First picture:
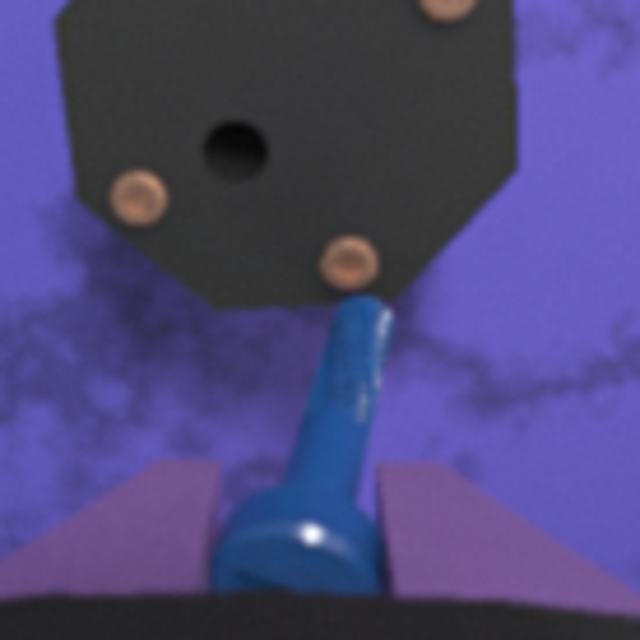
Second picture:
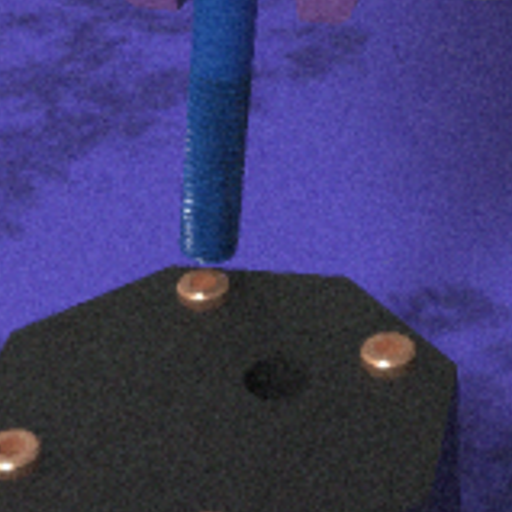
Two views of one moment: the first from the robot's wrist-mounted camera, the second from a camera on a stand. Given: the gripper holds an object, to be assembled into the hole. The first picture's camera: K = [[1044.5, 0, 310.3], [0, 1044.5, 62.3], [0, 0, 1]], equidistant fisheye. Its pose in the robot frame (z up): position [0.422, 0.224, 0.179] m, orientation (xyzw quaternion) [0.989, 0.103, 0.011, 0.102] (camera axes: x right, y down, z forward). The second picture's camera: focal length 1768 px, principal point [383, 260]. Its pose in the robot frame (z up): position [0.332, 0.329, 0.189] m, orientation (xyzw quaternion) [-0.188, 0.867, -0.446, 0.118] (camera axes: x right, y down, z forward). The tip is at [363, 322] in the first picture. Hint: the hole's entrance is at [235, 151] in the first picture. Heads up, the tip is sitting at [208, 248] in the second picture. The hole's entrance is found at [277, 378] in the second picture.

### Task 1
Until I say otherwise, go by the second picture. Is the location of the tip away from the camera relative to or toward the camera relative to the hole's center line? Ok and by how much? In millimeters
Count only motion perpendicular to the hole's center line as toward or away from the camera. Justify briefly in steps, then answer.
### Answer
The second picture: tip at [208, 248], hole at [277, 378]
The first picture: tip at [363, 322], hole at [235, 151]
Let g be the gap along the axis, d the offset away from the second picture's camera, and s the offset to the right in the second picture
s ≈ -7.0 mm
In the second picture it looks 18.1 mm out along the axis: 0.78 g + 0.62 d + 0.01 s = 18.1
In the first picture it looks 21.4 mm across the axis (right is positive): 0.57 d - 0.82 s = 21.4
Solving: g = 1.5 mm, d = 27.5 mm
Answer: 27.5 mm away
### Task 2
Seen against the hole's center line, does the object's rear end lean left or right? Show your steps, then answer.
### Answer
Tip at [208, 248]
30 mm back along its center line: [222, 53]
If it were straight, that would be at [185, 48]
The difference has a component of 35.9 px right
At about 8.14 px/mm, that's 35.9 / 8.14 = 4.4 mm
Its rear end leans asin(4.4 / 30) = 8° that way, so its tip points left
Answer: right
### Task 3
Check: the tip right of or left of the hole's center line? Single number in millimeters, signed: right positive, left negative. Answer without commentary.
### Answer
-7.0
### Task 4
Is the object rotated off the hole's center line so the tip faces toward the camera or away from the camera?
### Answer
away
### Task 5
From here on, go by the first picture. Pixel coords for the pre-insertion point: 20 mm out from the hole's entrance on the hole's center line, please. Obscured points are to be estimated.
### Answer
[222, 205]
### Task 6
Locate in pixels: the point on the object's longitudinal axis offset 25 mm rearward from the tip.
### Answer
[338, 420]
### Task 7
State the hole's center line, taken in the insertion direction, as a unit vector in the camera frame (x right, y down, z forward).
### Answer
[0.00, -0.20, 0.98]
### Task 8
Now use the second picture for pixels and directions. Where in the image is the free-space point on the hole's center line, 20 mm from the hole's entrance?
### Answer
[265, 243]
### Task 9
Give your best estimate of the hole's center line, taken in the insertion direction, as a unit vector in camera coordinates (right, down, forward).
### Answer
[0.04, 0.82, 0.57]
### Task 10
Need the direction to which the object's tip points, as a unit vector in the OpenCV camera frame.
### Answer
[-0.12, 0.79, 0.60]
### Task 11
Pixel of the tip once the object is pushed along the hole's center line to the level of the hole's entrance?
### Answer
[209, 258]
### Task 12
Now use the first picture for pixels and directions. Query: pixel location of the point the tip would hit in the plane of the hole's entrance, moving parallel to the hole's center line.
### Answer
[362, 316]
